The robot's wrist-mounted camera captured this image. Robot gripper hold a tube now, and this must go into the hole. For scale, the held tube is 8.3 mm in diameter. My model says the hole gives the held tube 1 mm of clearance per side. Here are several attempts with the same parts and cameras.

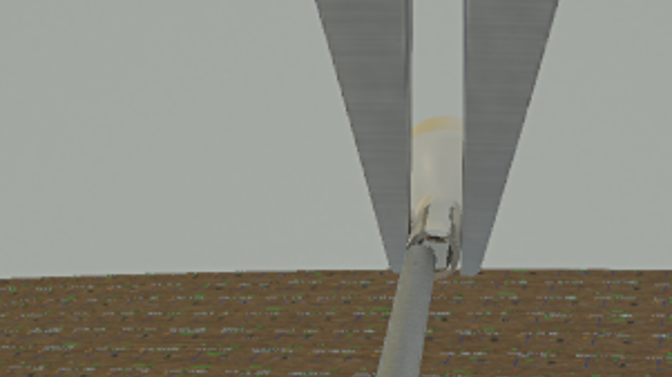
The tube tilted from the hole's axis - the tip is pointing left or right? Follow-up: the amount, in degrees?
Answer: 0°
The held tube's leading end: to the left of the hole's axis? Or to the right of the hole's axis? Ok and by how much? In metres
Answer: Left, 0.003 m
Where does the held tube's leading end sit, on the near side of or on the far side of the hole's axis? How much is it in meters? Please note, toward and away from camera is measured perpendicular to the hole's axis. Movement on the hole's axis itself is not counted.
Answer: Far side, 0.001 m
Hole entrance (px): [433, 254]
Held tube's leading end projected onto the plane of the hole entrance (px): [421, 255]

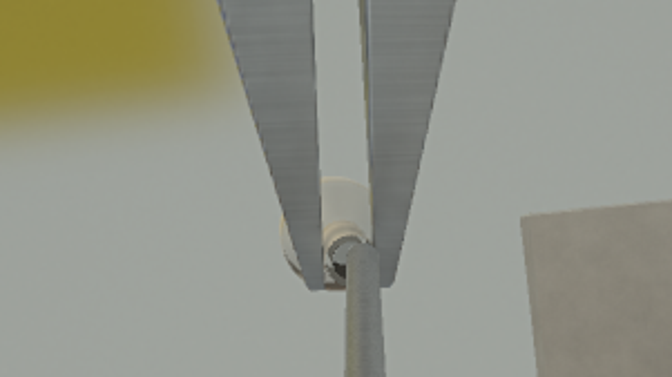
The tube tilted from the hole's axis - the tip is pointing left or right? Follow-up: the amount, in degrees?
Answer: Right, 4°
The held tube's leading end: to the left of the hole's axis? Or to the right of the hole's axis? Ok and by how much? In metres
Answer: Right, 0.002 m
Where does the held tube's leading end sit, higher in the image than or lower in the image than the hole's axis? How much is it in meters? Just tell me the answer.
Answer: Higher, 0.002 m
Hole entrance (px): [351, 260]
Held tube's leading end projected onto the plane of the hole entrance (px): [360, 254]

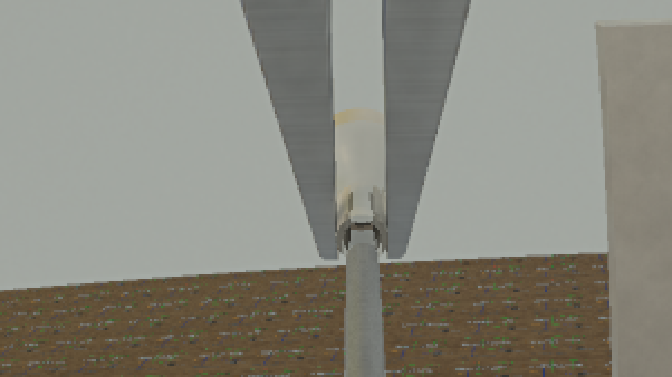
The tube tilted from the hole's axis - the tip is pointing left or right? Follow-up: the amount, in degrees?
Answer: 0°
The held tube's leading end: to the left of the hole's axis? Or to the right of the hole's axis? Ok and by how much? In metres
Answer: 0.000 m
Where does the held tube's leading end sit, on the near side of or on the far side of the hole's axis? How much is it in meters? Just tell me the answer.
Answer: 0.000 m
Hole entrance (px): [362, 239]
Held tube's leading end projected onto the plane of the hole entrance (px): [362, 239]

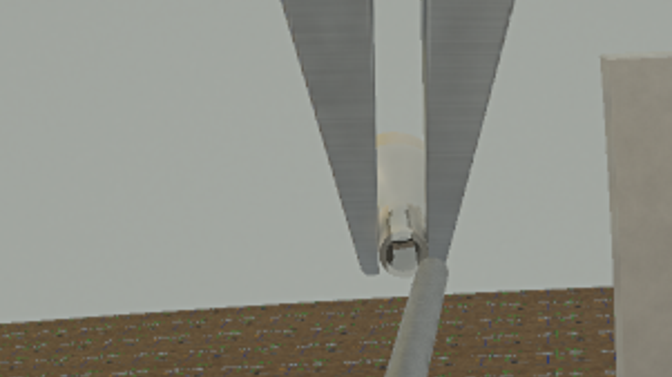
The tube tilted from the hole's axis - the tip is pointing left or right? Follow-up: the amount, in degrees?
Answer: Right, 9°
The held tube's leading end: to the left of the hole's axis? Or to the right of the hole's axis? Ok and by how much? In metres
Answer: Right, 0.007 m
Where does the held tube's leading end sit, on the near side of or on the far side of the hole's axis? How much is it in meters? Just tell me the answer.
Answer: Near side, 0.003 m
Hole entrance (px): [403, 254]
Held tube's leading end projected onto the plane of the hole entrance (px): [426, 242]

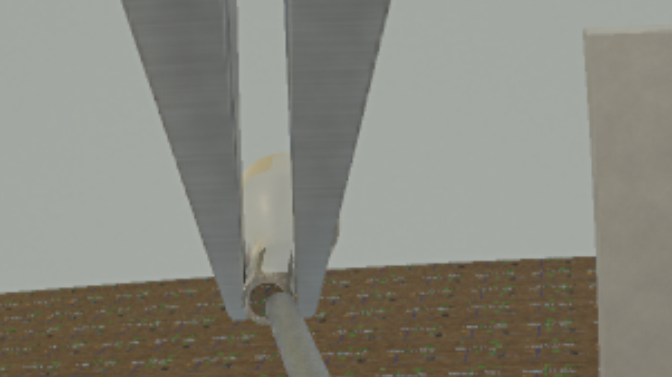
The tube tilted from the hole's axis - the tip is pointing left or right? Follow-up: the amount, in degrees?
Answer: Left, 9°
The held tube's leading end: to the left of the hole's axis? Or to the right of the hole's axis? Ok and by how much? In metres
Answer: Right, 0.004 m
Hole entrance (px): [267, 300]
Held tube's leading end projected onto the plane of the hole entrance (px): [281, 303]

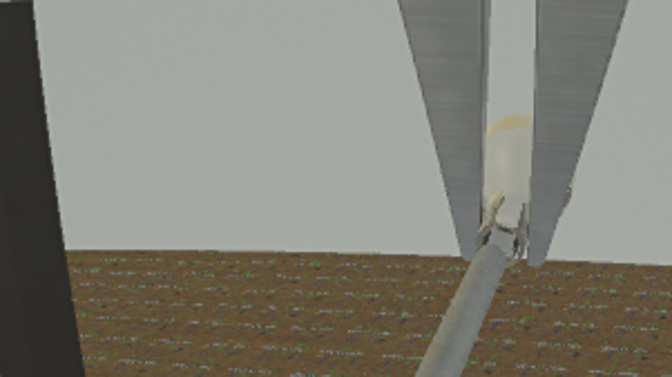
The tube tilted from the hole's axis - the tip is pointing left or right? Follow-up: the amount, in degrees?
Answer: Right, 3°
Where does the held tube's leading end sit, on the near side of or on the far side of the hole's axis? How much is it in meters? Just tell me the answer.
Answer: Near side, 0.005 m
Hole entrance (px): [500, 245]
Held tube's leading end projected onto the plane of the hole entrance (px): [501, 226]

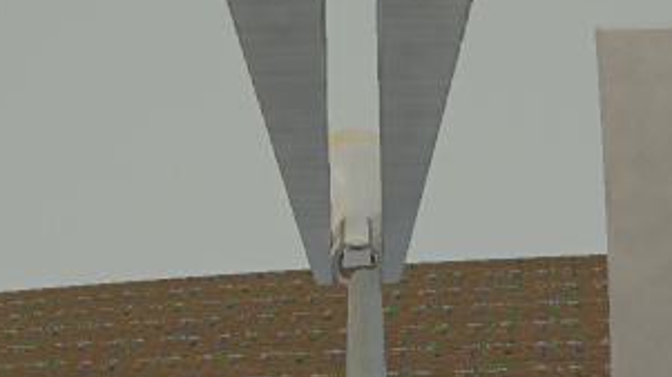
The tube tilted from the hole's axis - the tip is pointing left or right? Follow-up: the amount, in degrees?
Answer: 0°
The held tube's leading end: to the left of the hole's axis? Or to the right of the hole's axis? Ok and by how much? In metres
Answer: Right, 0.002 m
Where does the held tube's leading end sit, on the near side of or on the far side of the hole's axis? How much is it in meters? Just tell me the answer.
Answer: Far side, 0.001 m
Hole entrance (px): [356, 264]
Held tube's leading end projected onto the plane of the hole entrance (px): [364, 267]

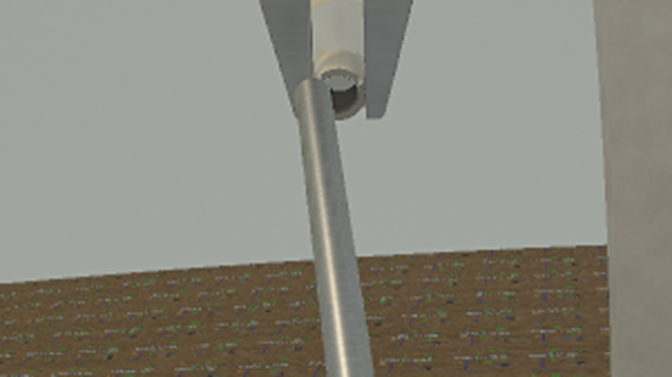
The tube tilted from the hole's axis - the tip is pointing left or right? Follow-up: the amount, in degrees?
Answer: Left, 6°
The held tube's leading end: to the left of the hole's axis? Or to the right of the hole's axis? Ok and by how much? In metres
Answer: Left, 0.006 m
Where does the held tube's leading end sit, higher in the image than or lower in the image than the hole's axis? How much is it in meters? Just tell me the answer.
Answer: Higher, 0.006 m
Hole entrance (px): [338, 94]
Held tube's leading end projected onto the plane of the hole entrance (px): [316, 73]
